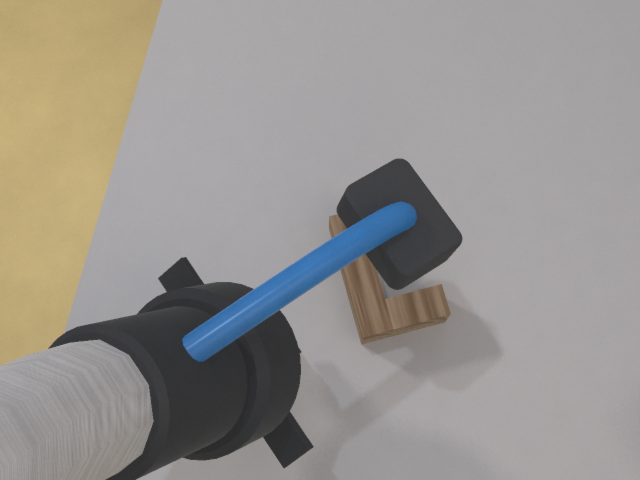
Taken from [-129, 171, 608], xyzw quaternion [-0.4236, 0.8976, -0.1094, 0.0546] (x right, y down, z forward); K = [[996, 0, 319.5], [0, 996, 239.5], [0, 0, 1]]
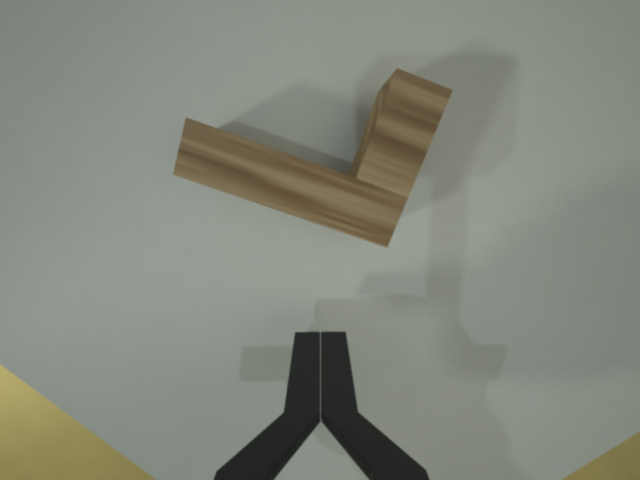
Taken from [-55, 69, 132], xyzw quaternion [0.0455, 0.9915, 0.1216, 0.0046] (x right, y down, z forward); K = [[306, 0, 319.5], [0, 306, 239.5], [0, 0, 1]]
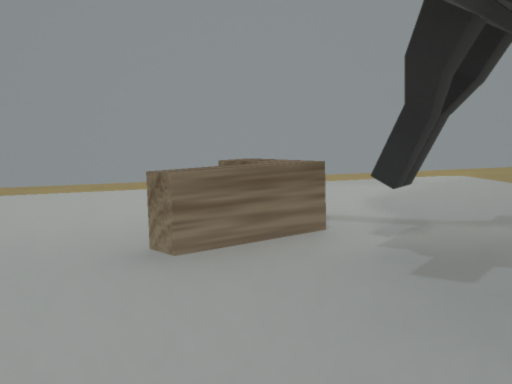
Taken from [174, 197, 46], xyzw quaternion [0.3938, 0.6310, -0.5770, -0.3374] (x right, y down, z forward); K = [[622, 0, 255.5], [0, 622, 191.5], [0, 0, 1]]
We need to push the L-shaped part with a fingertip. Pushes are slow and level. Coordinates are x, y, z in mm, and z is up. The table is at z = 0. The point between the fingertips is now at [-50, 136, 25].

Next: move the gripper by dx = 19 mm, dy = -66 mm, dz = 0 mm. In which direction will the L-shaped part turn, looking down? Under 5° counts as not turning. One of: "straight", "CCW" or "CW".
CW
